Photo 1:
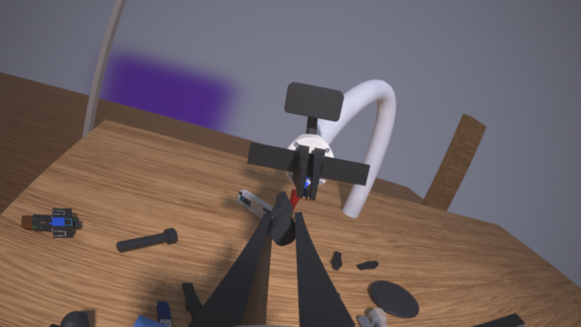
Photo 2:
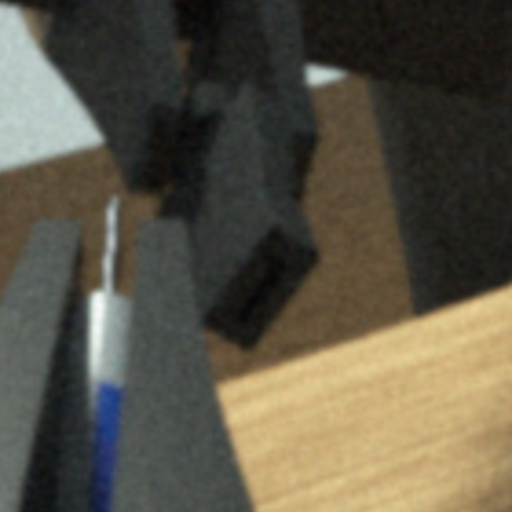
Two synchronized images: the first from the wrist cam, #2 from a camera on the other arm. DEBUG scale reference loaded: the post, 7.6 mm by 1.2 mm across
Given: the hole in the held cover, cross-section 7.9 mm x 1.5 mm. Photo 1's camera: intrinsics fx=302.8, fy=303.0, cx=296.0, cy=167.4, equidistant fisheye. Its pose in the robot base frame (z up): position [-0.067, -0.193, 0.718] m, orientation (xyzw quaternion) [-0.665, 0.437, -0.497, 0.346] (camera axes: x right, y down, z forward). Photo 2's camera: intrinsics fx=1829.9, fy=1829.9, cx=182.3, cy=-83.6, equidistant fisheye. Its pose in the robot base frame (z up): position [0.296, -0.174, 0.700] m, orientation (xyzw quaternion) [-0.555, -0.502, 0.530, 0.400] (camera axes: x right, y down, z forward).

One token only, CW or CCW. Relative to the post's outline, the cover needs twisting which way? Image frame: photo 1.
CW
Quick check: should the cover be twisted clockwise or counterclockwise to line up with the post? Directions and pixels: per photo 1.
clockwise
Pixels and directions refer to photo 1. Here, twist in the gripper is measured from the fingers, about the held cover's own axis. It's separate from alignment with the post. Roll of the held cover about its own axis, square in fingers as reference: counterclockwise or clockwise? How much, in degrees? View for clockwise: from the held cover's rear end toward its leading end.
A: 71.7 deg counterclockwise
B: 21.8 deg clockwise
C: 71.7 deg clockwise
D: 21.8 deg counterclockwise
D
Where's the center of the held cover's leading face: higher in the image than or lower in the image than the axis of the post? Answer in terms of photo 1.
Lower
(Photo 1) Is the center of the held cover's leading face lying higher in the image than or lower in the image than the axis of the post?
Lower
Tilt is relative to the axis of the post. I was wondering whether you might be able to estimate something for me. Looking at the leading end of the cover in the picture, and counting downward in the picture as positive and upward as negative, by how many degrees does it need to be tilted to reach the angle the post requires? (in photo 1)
+7.6°
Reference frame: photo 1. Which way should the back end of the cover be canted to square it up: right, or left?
It should be canted left.
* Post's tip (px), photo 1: (307, 194)
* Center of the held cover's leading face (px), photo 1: (284, 201)
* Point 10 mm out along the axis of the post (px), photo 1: (307, 197)
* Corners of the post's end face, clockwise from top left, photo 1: (307, 189), (309, 189), (307, 200), (305, 199)
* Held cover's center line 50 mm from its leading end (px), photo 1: (283, 231)
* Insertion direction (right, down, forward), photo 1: [0.03, -0.08, 1.00]
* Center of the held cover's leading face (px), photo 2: (261, 291)
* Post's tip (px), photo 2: (115, 233)
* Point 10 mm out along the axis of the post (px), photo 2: (119, 187)
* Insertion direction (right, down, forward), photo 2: [0.00, 0.30, -0.95]
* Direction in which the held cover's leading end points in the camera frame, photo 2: [0.07, 0.18, -0.98]
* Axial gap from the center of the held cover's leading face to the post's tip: 1.0 mm
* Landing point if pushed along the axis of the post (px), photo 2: (261, 296)
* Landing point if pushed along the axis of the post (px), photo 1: (284, 200)
